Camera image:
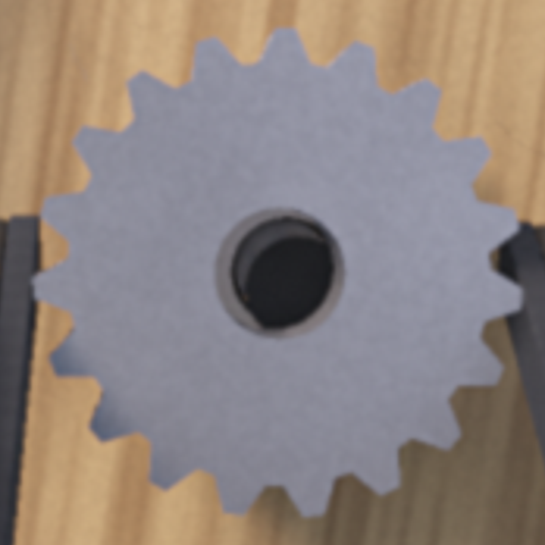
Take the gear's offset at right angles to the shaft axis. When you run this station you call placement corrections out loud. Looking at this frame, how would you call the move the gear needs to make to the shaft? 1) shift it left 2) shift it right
2
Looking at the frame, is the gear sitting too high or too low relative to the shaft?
Too high
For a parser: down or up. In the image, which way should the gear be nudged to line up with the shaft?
down
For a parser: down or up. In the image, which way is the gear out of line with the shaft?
up
